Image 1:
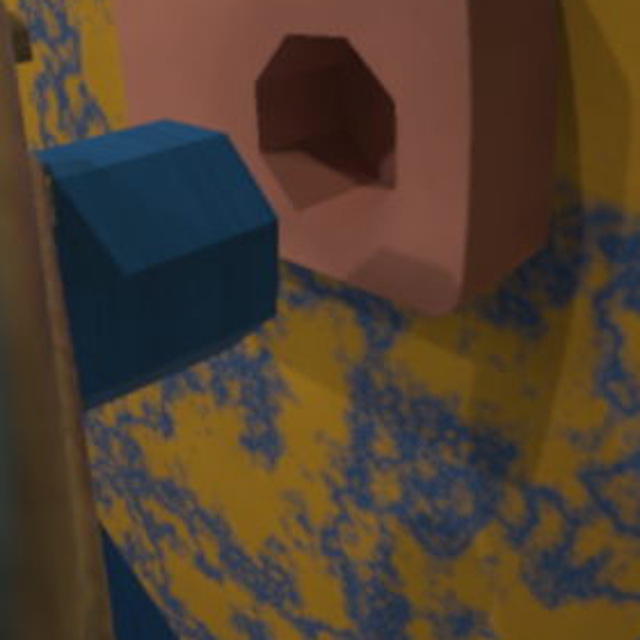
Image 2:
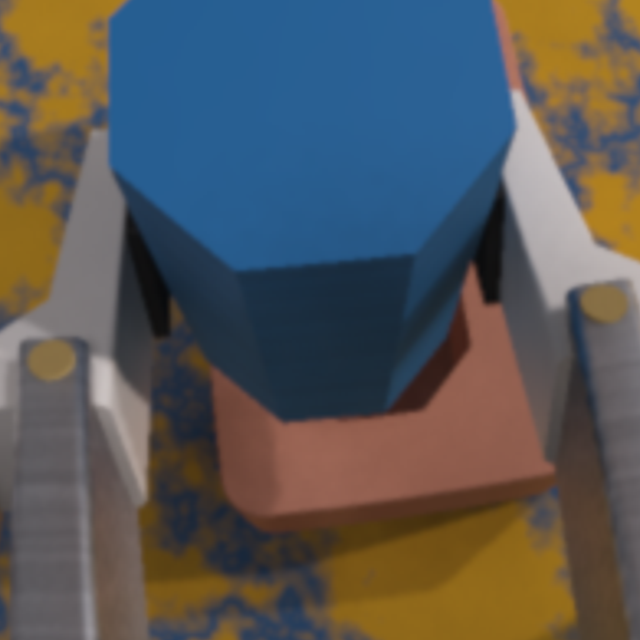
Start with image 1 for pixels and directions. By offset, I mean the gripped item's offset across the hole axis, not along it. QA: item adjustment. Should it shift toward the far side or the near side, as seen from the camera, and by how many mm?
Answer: Far side, 2.9 mm

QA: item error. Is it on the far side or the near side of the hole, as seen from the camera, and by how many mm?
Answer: Near side, 2.9 mm

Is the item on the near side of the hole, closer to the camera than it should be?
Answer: Yes

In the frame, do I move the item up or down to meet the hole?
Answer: up

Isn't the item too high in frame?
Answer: No
